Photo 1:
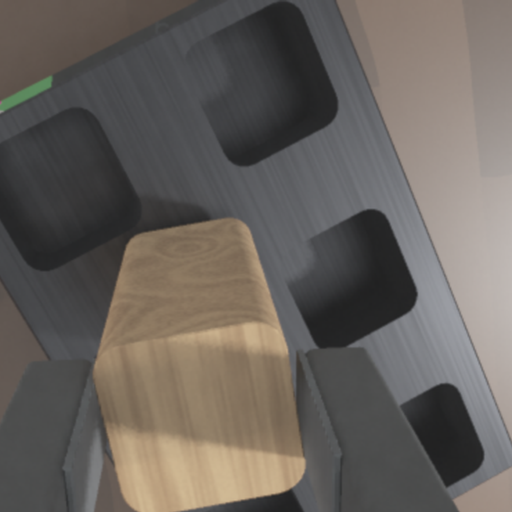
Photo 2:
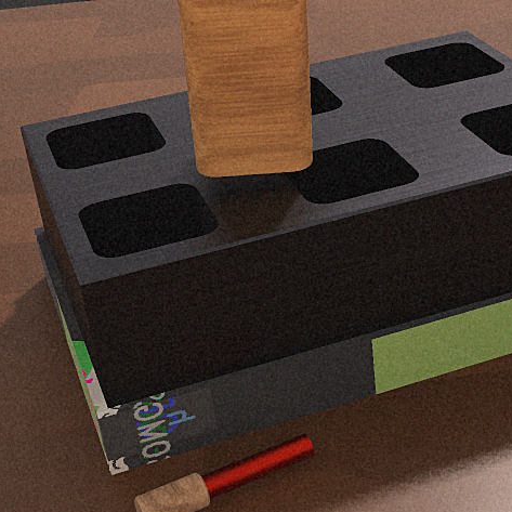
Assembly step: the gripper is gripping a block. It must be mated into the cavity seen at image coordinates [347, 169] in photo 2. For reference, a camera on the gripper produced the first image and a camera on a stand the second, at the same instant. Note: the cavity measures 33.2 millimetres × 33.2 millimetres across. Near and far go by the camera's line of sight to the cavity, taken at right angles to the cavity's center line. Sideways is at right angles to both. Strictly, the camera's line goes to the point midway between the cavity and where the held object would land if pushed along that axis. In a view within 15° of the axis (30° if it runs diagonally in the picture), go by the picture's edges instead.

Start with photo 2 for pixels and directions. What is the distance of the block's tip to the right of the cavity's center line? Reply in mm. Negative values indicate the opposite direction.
-25.9
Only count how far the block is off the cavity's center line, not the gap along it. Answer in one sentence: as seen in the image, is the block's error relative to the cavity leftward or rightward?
Its error is leftward.
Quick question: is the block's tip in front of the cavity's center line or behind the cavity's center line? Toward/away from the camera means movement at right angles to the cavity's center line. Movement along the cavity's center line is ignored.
Behind
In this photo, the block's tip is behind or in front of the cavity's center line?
Behind
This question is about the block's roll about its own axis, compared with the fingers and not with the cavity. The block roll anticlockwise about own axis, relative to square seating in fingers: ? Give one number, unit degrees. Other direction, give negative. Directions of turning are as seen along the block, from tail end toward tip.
8.3
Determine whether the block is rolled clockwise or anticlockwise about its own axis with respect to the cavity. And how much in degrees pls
Clockwise, 15.8°
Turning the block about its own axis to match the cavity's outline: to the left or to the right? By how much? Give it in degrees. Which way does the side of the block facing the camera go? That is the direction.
Right, 15.8°
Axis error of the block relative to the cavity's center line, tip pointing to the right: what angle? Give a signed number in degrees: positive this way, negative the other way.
-2.9
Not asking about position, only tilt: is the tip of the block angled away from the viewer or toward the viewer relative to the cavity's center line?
Away
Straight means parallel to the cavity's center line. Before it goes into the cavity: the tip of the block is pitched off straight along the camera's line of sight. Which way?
Away from the lens
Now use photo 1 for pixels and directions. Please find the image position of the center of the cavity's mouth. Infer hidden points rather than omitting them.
(167, 381)
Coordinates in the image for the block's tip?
(196, 286)
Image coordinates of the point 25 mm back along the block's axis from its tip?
(197, 317)
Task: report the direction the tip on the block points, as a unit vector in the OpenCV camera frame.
[-0.07, -0.36, 0.93]
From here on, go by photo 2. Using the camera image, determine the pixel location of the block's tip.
(253, 142)
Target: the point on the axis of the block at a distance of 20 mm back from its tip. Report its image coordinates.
(248, 81)
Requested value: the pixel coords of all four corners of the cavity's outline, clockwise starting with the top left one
(273, 160), (378, 135), (426, 179), (312, 208)
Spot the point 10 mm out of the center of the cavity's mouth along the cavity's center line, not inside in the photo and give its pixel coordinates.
(344, 137)
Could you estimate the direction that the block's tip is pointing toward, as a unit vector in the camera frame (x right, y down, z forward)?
[0.02, 0.78, 0.63]
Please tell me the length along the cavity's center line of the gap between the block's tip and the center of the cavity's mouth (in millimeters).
5.9 mm
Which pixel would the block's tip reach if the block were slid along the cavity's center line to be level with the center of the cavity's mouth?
(255, 161)
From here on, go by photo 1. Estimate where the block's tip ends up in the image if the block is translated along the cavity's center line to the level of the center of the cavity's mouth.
(192, 281)
